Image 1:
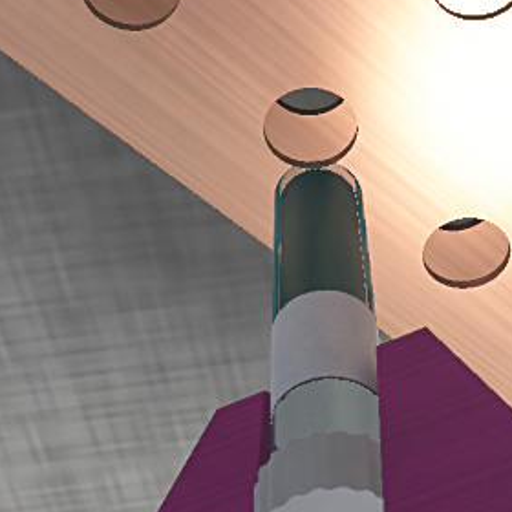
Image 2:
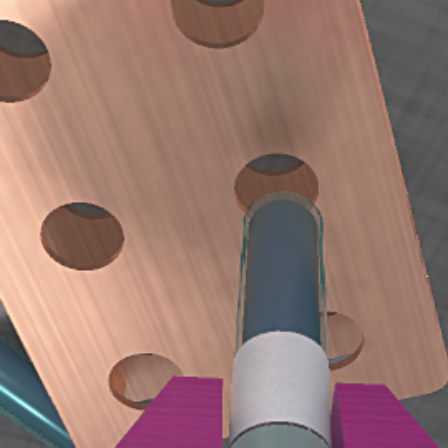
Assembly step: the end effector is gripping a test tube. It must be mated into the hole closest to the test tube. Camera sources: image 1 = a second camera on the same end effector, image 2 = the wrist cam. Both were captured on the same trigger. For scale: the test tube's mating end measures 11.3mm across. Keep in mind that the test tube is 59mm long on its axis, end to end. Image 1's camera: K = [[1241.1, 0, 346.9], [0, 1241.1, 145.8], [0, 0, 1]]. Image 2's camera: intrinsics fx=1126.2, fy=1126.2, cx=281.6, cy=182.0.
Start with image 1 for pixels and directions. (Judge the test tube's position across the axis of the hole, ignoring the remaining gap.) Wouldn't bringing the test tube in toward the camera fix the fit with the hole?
Yes
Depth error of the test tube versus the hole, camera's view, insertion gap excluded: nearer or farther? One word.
farther
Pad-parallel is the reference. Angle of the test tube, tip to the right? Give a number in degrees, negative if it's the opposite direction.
-2
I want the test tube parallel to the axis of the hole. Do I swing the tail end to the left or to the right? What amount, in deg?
Left, 1 deg
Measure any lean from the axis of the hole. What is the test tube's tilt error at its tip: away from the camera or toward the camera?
The tip is off by 3° away from the camera.
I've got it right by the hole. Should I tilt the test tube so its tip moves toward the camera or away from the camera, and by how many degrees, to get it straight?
Tip toward the camera, 3°
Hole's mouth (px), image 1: [310, 129]
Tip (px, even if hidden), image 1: [318, 194]
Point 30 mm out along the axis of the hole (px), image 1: [312, 264]
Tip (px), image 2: [283, 221]
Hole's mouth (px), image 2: [276, 189]
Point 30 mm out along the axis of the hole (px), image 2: [283, 315]
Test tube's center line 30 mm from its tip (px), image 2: [280, 372]
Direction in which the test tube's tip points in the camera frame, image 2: [0.01, -0.57, 0.82]
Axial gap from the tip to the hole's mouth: 12 mm
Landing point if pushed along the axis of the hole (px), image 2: [280, 175]
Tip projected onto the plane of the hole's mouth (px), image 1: [316, 144]
